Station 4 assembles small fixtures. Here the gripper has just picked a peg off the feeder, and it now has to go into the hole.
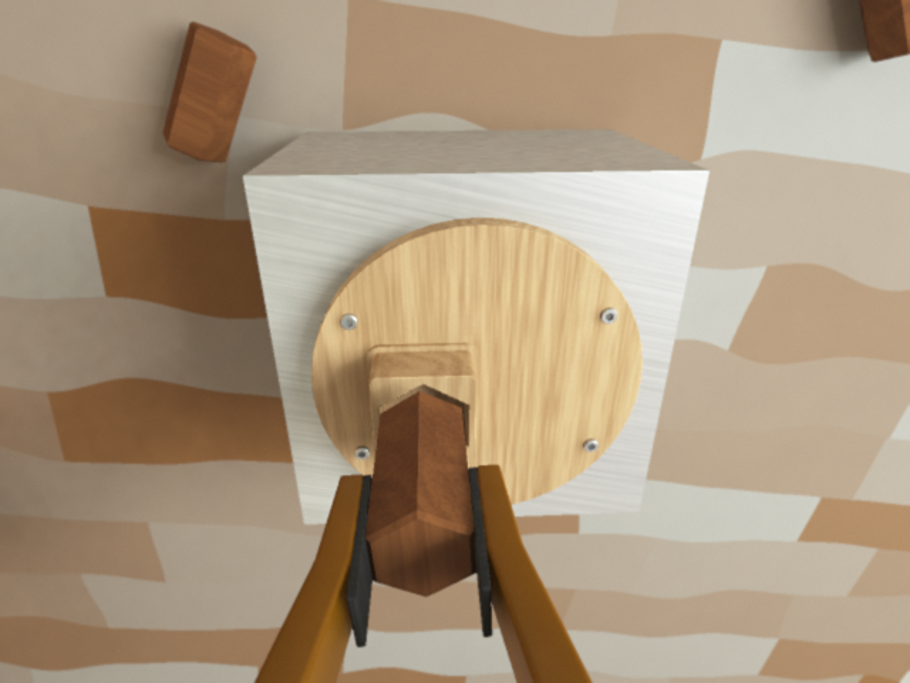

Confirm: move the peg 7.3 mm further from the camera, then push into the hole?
Not yet. Roll the peg 2.8° clockwise, as seen from its rear end. Then make that move, and push it straight in.

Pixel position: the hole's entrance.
[424, 427]

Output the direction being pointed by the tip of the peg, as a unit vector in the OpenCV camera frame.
[-0.05, -0.46, 0.88]

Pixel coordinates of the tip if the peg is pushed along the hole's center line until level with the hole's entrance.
[423, 409]

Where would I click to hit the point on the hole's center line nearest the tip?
[424, 446]
